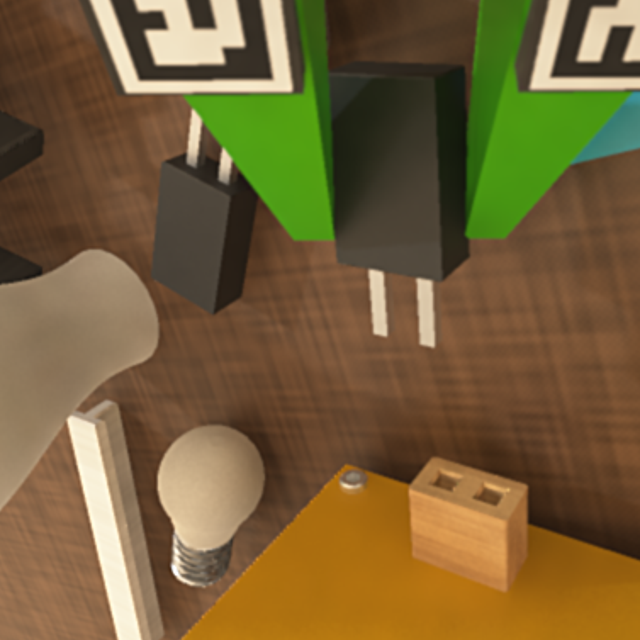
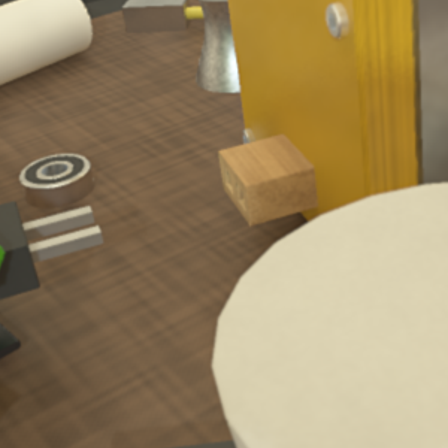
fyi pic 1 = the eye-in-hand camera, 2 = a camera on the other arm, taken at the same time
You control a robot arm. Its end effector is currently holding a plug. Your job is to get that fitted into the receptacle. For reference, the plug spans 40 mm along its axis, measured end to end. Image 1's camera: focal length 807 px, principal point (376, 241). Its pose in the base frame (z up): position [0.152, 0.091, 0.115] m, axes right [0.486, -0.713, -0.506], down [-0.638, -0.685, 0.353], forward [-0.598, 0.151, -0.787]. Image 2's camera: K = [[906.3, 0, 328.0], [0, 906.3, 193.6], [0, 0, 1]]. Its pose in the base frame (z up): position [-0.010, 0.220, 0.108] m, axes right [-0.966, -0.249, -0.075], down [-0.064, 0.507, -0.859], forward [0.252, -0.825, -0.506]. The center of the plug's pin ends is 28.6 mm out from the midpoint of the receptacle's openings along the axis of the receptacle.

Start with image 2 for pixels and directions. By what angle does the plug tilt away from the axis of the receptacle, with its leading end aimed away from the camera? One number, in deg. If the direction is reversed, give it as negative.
0

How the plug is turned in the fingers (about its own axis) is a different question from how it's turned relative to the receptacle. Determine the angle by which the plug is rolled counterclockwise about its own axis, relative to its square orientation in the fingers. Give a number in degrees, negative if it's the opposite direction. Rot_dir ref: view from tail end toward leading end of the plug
-31

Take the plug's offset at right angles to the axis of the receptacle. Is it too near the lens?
Yes

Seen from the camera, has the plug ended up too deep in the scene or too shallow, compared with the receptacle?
Too shallow

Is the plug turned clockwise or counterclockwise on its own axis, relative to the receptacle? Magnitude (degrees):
0 deg

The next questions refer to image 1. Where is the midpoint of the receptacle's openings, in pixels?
(467, 487)

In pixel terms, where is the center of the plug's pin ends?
(407, 336)

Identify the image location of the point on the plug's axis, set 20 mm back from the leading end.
(400, 212)

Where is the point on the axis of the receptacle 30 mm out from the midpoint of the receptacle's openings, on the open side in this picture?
(464, 324)

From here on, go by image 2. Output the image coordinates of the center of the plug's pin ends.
(96, 224)

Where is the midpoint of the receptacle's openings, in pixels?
(234, 187)

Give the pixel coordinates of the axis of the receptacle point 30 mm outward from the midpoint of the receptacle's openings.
(86, 228)

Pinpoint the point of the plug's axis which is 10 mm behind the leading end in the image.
(41, 239)

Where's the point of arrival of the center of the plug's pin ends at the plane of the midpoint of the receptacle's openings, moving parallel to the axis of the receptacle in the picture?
(243, 183)

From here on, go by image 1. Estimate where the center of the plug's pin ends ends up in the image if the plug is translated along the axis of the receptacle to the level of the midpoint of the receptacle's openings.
(415, 490)
